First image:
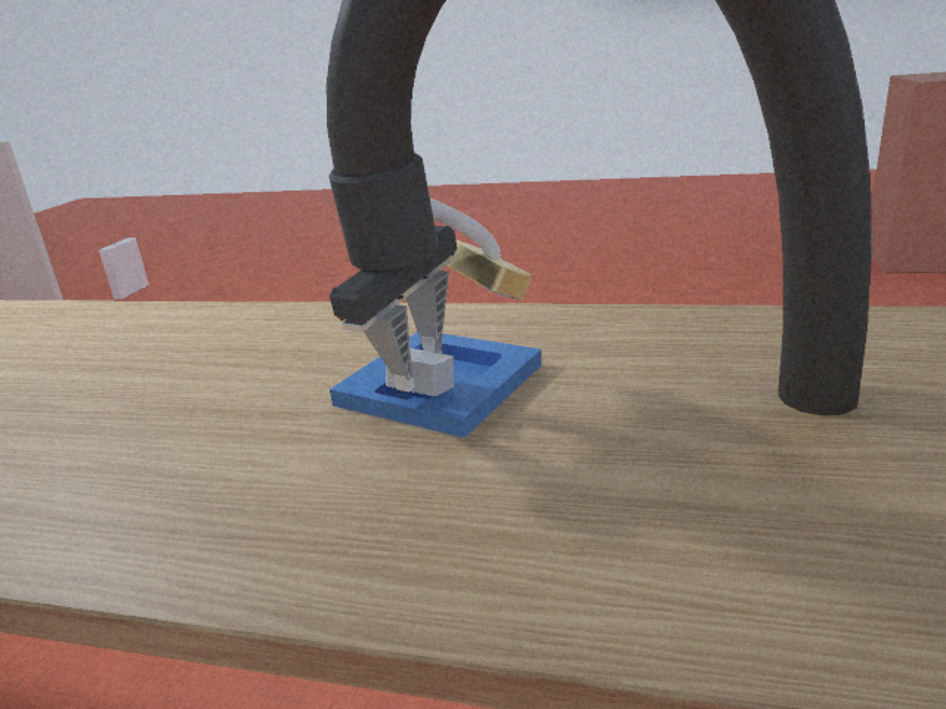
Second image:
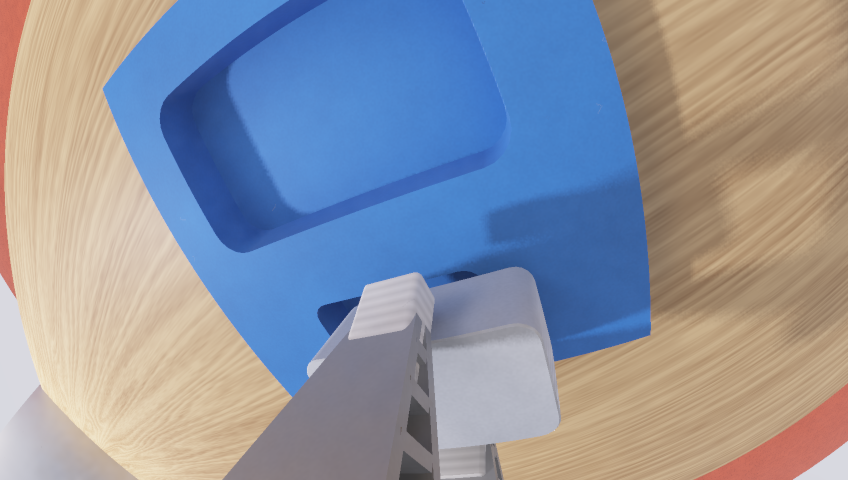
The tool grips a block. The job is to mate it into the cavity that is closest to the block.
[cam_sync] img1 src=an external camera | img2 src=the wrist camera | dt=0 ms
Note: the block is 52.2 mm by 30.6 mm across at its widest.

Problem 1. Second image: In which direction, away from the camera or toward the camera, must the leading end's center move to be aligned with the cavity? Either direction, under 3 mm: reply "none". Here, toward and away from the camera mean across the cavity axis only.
away
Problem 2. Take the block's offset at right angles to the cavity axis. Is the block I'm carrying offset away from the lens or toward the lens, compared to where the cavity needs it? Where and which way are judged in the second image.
It's offset toward the lens.
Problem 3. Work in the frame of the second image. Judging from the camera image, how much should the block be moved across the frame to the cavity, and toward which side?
11.5 mm toward the left
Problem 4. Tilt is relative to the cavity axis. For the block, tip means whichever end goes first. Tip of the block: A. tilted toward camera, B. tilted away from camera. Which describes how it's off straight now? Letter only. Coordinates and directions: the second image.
B
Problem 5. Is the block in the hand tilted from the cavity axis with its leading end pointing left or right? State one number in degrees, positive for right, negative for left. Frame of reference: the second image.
5
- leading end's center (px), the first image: [419, 386]
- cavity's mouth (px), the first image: [407, 389]
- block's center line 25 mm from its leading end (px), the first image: [419, 357]
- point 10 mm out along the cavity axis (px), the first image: [406, 379]
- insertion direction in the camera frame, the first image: [0.09, 0.91, 0.41]
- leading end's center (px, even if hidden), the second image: [448, 336]
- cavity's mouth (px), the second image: [408, 331]
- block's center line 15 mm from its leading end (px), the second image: [438, 371]
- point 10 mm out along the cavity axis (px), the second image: [401, 355]
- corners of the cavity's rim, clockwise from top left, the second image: [310, 307], [477, 266], [509, 349], [358, 375]
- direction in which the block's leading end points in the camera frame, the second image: [0.21, -0.31, 0.92]
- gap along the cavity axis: 5.8 mm
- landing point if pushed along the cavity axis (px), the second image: [450, 322]
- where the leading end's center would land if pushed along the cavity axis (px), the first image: [420, 392]
